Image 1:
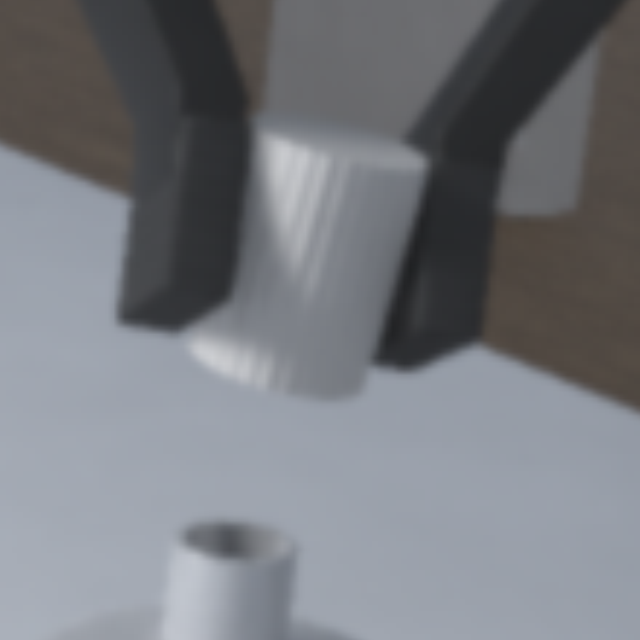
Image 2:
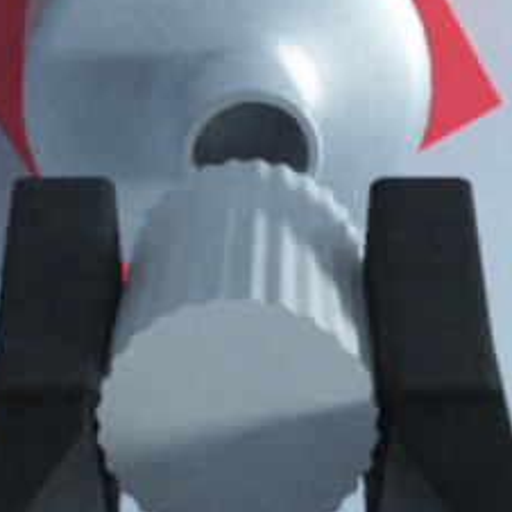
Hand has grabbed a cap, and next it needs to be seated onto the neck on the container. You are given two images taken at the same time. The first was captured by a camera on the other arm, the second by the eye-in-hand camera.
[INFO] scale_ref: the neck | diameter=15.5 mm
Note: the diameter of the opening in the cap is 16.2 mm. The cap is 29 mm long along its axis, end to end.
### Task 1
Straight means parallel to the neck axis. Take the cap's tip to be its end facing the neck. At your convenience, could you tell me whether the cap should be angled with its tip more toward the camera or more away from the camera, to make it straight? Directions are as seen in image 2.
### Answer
Toward

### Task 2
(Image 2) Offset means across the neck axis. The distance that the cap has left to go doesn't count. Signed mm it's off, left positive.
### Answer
3.7 mm

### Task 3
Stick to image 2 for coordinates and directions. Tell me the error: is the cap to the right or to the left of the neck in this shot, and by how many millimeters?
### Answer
To the left, 3.7 millimeters

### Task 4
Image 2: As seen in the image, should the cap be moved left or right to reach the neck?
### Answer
Right

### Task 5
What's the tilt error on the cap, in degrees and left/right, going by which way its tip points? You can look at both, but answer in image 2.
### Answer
8.5° right

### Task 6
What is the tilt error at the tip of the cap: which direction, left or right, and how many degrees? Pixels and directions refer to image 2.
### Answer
Right, 8.5°

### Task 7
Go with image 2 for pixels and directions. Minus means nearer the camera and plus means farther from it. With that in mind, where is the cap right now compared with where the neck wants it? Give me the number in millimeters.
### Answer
+1.3 mm

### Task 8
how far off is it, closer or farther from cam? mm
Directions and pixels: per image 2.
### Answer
farther, 1.3 mm

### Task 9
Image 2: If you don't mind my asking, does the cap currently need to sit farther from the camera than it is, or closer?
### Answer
closer
